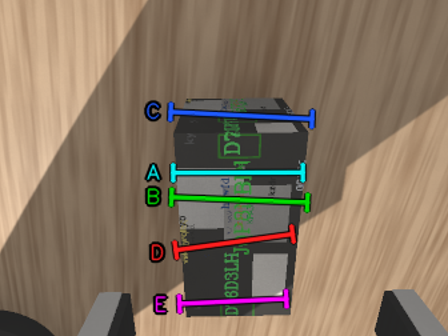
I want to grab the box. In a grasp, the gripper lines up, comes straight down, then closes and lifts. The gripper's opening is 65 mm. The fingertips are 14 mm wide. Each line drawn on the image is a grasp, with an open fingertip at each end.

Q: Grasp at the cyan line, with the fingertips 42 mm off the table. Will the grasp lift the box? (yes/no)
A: yes
